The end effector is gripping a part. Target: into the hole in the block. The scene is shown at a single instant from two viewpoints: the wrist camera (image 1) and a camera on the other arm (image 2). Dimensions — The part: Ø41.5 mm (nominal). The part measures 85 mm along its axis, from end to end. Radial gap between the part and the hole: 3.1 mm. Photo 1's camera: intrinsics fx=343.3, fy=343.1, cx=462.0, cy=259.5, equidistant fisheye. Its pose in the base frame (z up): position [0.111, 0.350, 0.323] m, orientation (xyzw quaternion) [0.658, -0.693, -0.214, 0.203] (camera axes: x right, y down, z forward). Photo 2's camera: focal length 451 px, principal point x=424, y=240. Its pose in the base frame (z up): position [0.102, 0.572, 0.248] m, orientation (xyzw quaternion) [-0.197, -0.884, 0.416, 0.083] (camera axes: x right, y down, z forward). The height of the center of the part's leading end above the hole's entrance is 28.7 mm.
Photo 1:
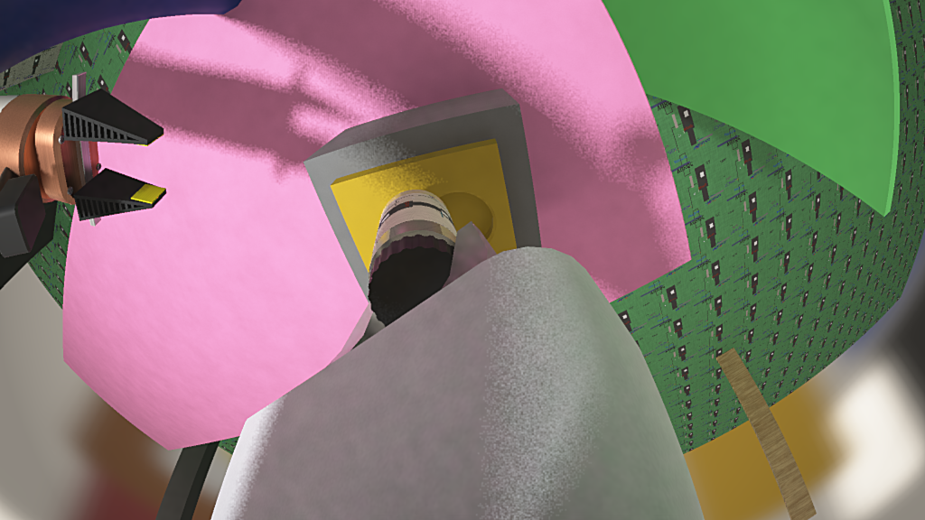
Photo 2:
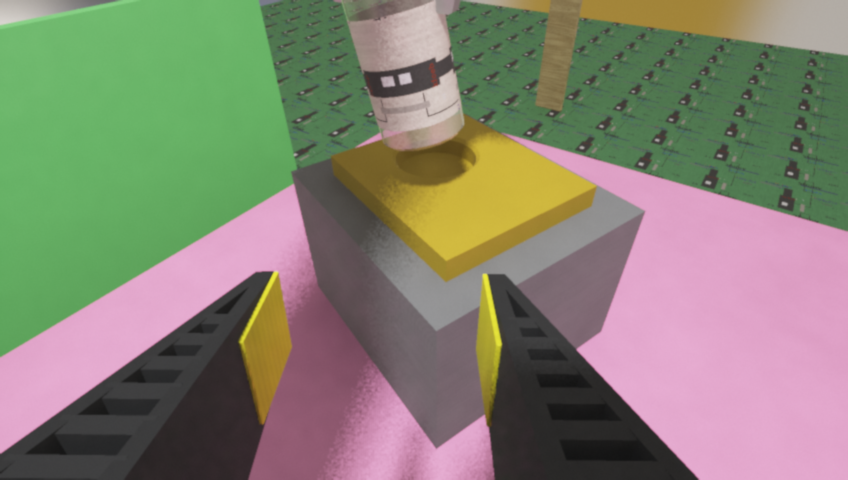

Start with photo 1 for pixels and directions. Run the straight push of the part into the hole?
Not yet. Swing the part's rear end 7 degrees left and 10 degrees away from the camera, pivoting on its leading end. Shift the part 27.8 mm right and 13.4 mm away from the camera. Then push it straight in.
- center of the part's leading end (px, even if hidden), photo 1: x=415, y=222
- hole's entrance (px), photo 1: x=459, y=225
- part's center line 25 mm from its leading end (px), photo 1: x=416, y=237
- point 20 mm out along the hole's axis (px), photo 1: x=458, y=239
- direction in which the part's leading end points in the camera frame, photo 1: [-0.15, -0.42, 0.90]
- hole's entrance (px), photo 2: x=435, y=154
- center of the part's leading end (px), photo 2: x=423, y=133
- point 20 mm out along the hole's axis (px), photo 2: x=435, y=123
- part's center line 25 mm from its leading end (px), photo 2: x=412, y=84
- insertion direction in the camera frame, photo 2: [0.02, 0.77, 0.64]
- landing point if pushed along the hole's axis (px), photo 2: x=424, y=182
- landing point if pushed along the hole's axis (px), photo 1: x=420, y=202
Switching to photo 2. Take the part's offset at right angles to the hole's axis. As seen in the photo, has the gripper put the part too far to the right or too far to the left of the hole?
It has put it too far to the left.
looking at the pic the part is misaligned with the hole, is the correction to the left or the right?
to the right
